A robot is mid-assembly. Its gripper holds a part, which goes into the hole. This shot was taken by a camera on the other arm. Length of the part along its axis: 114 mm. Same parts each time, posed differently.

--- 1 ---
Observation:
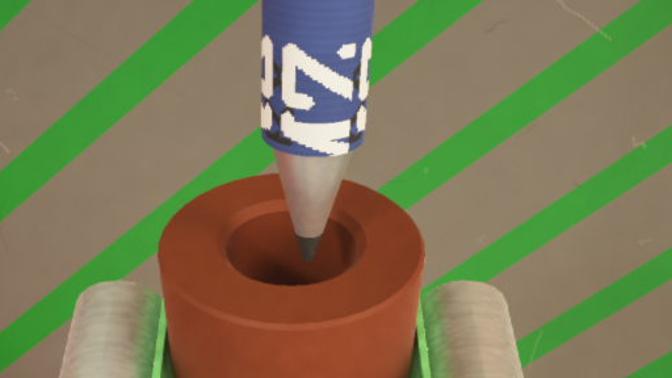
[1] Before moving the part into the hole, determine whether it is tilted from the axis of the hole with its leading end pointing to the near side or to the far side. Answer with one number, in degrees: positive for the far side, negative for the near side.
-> -5
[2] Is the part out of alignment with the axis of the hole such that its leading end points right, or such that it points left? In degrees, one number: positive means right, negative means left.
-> -1
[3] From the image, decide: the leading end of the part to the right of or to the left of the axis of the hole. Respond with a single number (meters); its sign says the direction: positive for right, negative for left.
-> 0.002
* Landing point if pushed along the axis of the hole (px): (307, 261)
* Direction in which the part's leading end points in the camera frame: [-0.02, 0.80, 0.59]

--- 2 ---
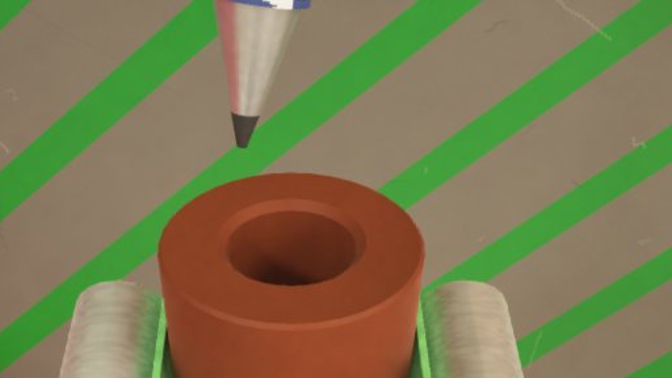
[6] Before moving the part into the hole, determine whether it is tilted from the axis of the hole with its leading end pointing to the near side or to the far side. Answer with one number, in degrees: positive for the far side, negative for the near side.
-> -13
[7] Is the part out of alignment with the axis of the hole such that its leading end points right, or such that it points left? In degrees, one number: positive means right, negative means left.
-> -8
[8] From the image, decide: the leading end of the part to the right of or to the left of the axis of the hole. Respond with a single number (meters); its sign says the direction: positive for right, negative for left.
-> -0.004
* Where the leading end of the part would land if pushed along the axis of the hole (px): (246, 241)
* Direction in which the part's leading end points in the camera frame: [-0.13, 0.87, 0.47]

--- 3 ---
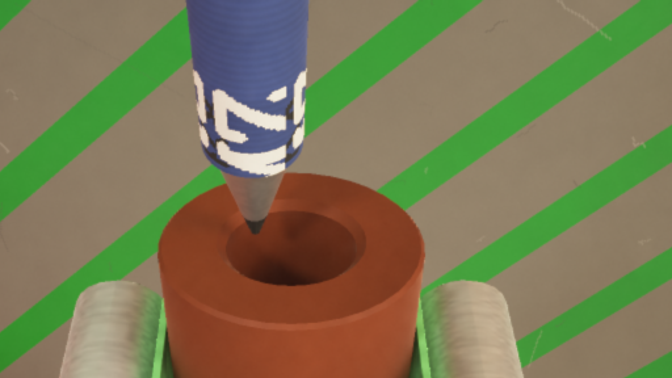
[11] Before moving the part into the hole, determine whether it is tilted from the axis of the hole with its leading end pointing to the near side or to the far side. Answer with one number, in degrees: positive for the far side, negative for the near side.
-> 17
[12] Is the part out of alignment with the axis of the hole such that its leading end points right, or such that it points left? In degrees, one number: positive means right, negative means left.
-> 0
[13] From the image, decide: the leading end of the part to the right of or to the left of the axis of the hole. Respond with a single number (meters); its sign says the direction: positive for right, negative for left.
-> -0.004
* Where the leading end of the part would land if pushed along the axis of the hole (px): (255, 233)
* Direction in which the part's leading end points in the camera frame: [-0.02, 0.53, 0.85]

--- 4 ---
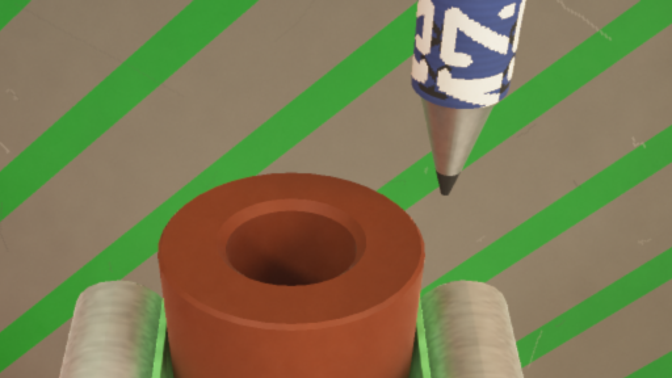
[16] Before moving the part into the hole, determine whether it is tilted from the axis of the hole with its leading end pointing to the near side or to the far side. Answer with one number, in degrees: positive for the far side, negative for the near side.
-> 6
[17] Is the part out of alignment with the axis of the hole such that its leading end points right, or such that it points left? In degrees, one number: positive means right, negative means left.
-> 1
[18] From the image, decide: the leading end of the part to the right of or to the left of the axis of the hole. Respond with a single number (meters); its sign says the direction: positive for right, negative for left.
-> 0.015
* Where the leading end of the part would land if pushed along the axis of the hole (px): (442, 209)
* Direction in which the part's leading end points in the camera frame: [0.03, 0.68, 0.73]

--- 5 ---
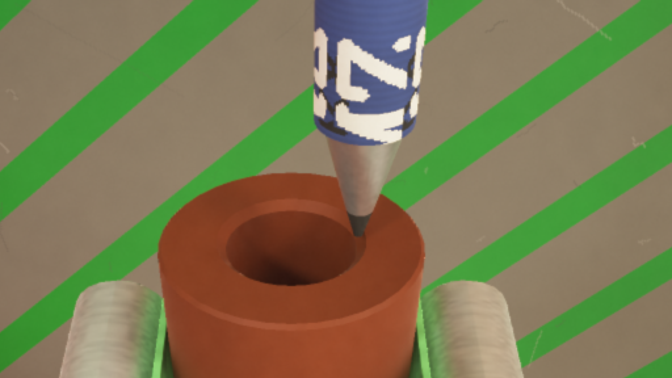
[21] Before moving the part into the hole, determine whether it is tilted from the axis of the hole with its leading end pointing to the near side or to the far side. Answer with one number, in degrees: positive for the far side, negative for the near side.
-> 3
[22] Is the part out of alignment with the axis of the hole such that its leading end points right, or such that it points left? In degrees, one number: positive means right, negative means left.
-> 1
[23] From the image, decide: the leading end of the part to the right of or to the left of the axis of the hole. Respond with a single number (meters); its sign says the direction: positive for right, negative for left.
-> 0.007
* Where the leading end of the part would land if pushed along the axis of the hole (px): (357, 242)
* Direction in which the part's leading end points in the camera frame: [0.01, 0.72, 0.69]
